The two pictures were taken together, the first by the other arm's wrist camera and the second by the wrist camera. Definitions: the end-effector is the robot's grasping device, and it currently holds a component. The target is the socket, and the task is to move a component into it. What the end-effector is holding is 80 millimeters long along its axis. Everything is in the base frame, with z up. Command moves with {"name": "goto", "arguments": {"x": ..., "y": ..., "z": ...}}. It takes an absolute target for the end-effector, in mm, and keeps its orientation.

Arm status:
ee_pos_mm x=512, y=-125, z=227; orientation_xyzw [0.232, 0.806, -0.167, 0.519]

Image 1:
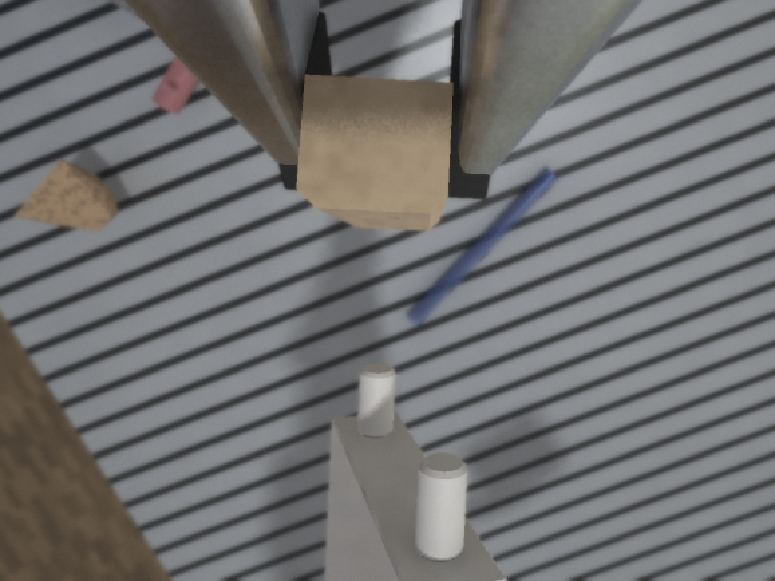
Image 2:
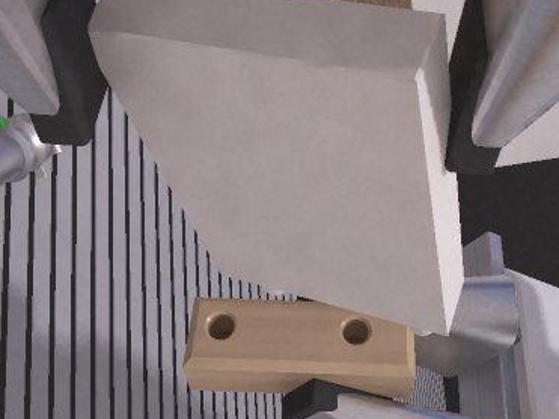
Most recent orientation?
[0.232, 0.806, -0.167, 0.519]
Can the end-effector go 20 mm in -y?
{"name": "goto", "arguments": {"x": 512, "y": -145, "z": 227}}
